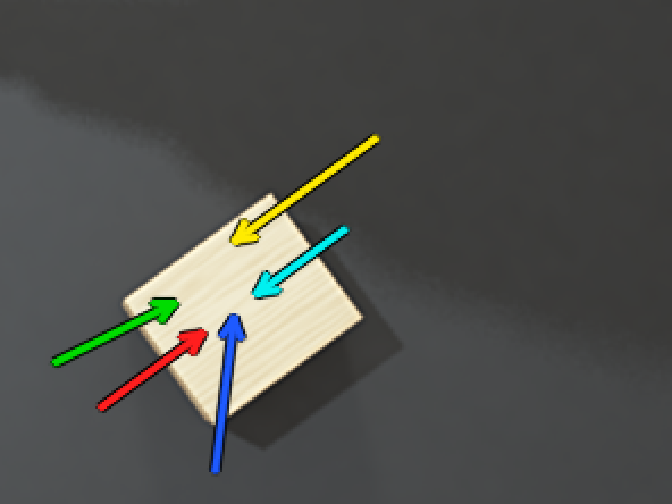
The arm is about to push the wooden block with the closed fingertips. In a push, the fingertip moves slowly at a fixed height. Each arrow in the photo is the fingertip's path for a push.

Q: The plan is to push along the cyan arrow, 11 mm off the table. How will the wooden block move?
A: It slides along with almost no turn.
